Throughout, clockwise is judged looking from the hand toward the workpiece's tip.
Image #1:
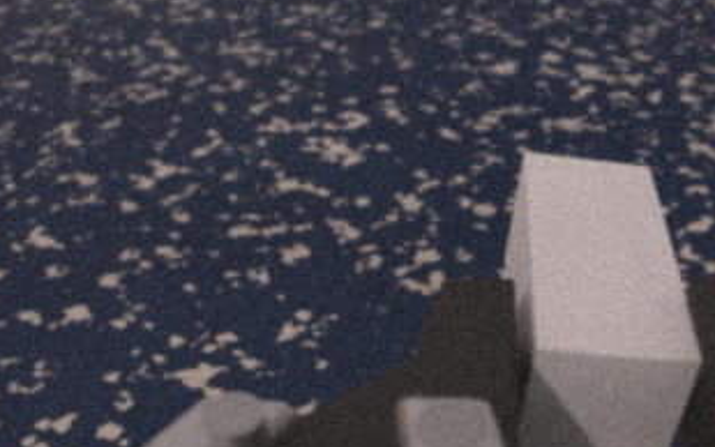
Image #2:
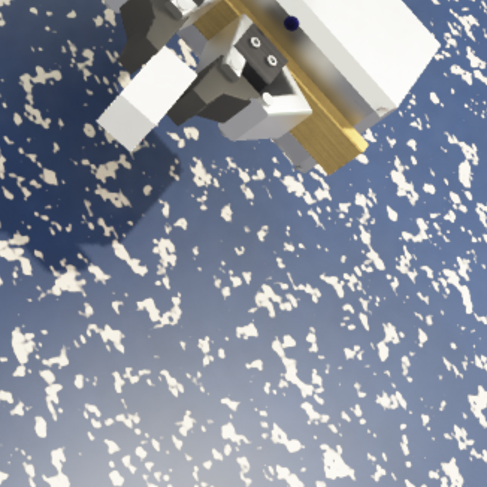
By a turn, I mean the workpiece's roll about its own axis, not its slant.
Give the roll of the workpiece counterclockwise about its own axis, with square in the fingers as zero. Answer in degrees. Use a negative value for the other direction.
-7
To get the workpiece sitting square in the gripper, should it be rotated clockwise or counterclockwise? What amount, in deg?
7° counterclockwise
